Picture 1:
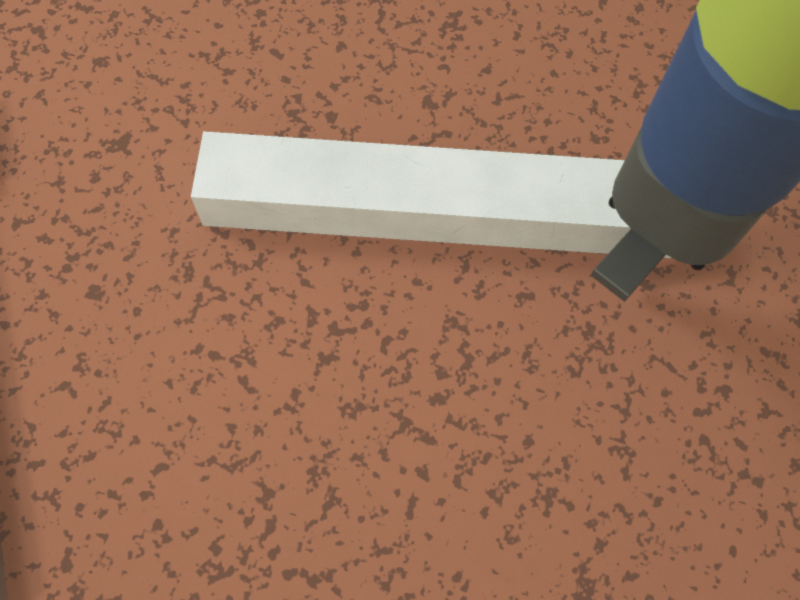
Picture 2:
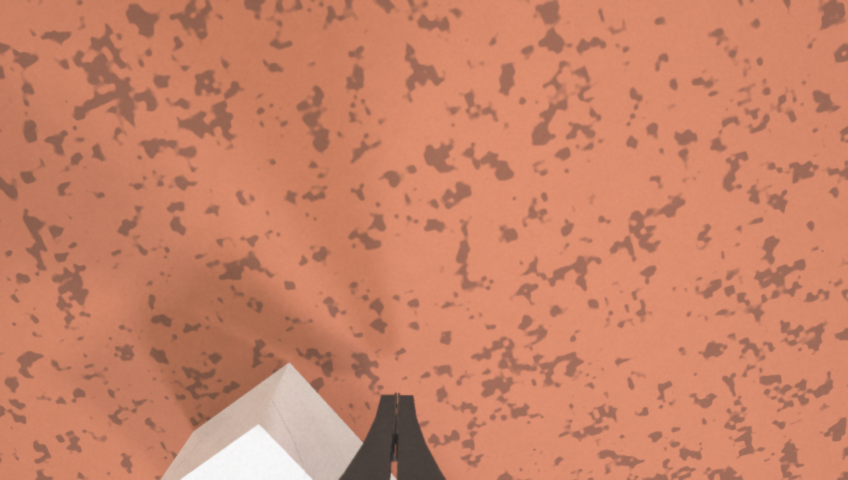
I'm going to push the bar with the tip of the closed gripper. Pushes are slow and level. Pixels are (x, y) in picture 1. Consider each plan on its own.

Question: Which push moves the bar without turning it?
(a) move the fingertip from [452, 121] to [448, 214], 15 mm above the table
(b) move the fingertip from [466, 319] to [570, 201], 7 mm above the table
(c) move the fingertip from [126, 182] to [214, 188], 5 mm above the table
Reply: (c)

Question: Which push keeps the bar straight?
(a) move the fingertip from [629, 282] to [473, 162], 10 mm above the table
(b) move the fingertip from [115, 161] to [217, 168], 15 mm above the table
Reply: (b)

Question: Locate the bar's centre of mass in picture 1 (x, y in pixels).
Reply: [440, 195]

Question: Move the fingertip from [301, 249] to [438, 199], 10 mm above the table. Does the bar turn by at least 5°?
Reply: Yes.

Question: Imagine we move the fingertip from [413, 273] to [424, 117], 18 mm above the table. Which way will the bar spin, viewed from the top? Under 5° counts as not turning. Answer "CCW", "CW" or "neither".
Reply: CW

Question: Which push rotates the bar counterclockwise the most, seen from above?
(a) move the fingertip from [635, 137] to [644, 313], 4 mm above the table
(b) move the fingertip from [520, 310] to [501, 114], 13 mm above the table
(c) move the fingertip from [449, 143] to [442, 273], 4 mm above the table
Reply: (b)

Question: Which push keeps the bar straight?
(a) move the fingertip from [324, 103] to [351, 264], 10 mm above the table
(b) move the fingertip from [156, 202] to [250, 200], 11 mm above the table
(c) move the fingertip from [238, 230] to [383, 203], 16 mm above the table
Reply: (b)

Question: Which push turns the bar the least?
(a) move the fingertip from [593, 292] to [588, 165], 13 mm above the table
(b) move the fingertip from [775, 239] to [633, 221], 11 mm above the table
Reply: (b)

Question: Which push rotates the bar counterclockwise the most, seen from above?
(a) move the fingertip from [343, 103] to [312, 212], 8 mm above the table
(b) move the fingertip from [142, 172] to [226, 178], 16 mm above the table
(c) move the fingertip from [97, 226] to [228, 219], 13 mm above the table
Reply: (a)
